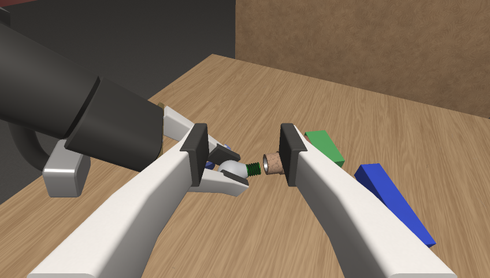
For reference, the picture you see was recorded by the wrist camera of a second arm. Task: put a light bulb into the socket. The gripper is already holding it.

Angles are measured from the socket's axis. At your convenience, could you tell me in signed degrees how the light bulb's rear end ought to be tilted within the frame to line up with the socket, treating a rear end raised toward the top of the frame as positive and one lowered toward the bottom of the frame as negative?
+4°

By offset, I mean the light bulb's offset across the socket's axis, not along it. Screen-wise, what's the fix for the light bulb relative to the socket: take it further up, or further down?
Take it further up on the screen.

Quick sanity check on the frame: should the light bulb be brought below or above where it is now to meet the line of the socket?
Above
